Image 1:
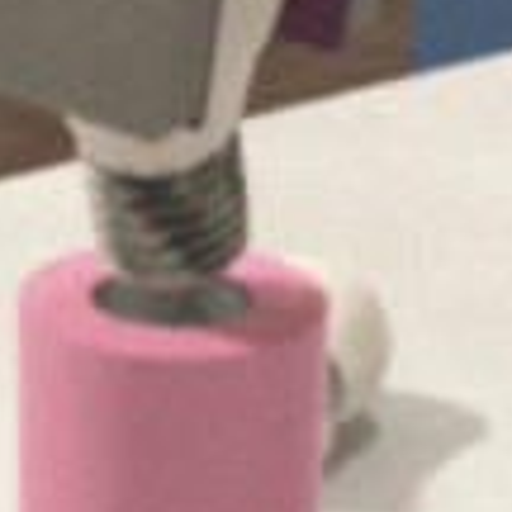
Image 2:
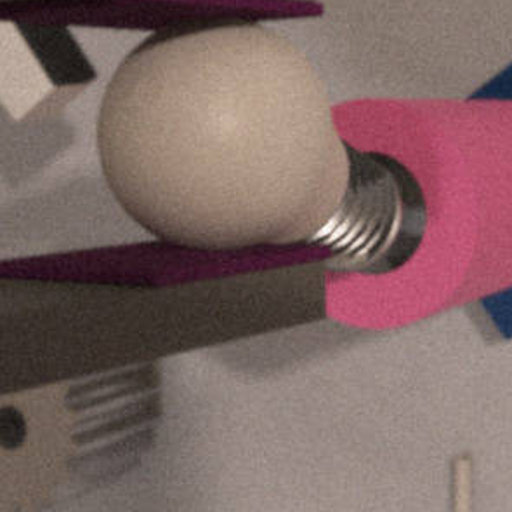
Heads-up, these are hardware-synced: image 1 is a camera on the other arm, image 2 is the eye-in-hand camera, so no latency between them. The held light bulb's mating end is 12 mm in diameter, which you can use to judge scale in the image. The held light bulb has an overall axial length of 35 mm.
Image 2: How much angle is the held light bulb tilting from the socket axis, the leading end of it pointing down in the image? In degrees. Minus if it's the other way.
20.9
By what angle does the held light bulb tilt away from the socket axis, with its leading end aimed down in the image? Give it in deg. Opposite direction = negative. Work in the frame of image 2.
20.9
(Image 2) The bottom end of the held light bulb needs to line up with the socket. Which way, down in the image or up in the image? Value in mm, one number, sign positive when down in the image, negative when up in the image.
-0.1
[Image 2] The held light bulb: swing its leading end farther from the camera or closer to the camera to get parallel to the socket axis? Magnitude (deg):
0.3 degrees farther
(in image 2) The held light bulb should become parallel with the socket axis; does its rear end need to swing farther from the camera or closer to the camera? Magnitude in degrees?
0.3 degrees closer
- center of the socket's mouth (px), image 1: (172, 296)
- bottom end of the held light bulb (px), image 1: (174, 242)
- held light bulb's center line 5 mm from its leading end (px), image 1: (167, 191)
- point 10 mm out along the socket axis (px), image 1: (175, 172)
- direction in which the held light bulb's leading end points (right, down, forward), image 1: [0.16, 0.75, 0.64]
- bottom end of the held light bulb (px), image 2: (351, 217)
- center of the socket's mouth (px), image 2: (369, 213)
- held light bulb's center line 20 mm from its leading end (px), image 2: (245, 152)
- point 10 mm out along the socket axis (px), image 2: (325, 220)
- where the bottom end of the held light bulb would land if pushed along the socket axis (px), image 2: (370, 214)
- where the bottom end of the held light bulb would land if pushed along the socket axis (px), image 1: (172, 295)
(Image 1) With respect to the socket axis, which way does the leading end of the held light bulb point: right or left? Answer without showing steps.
right
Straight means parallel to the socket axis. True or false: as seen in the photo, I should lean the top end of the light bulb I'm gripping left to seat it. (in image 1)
False
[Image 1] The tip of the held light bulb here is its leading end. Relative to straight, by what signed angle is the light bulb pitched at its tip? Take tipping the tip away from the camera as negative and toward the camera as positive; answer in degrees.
-19.8°
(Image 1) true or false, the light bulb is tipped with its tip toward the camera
false
